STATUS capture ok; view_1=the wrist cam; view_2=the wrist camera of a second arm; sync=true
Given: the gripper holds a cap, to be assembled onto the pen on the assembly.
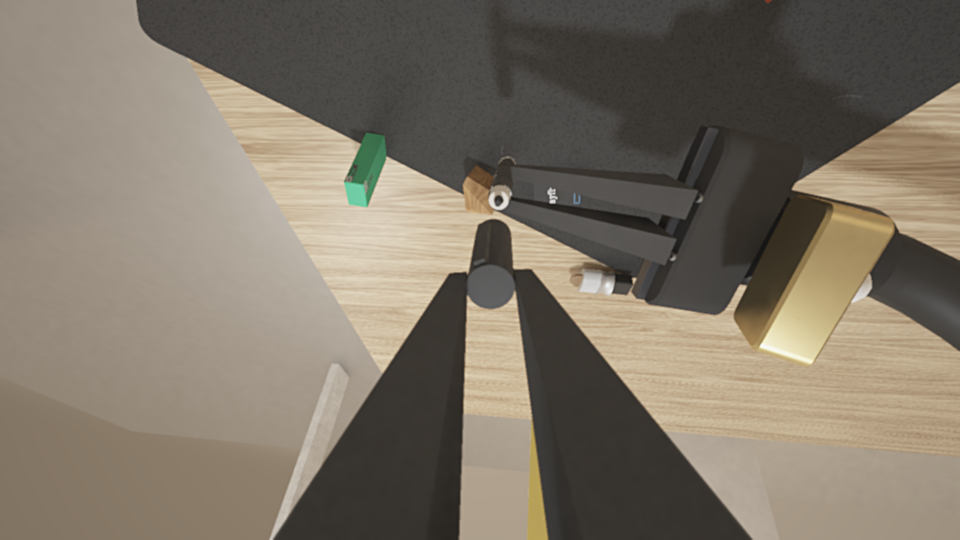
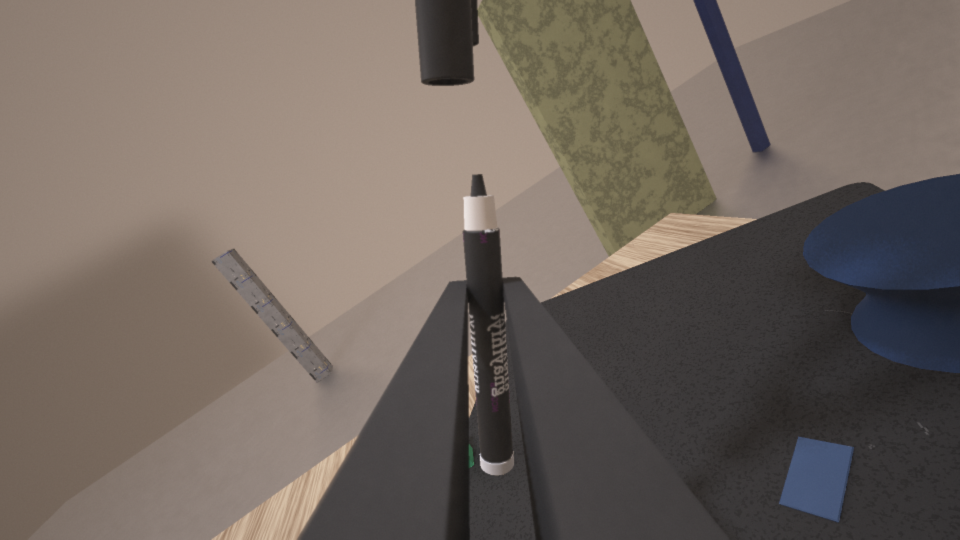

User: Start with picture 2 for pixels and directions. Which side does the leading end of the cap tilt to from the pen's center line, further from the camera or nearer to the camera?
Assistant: Further
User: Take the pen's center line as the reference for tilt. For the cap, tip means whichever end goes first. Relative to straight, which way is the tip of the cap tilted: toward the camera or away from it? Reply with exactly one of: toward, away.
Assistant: away
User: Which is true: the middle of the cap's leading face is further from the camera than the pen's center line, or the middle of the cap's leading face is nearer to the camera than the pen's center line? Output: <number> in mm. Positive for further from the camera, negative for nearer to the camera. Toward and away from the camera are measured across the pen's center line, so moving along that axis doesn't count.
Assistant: -1.2
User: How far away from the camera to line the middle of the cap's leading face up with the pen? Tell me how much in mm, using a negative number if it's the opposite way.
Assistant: 1.2
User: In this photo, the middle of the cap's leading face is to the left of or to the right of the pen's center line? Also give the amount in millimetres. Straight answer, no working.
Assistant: Left, 6.4 mm
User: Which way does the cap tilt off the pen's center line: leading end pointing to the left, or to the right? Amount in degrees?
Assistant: Left, 1 deg
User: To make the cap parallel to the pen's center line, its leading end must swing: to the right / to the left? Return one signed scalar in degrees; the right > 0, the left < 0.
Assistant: 1
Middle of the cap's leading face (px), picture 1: [493, 235]
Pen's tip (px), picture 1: [497, 203]
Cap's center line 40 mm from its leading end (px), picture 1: [491, 276]
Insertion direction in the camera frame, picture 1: [0.10, -0.41, 0.91]
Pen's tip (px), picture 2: [477, 174]
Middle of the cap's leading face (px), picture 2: [447, 82]
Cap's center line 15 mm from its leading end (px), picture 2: [444, 21]
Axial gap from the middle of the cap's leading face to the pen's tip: 25.3 mm
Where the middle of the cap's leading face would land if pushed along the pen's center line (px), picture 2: [455, 175]
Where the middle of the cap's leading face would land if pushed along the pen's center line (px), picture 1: [497, 217]
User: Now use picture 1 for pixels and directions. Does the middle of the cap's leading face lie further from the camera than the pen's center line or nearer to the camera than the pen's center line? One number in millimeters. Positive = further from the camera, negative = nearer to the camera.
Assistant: 6.3
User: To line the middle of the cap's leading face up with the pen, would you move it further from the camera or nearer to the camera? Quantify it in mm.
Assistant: Nearer, 6.3 mm
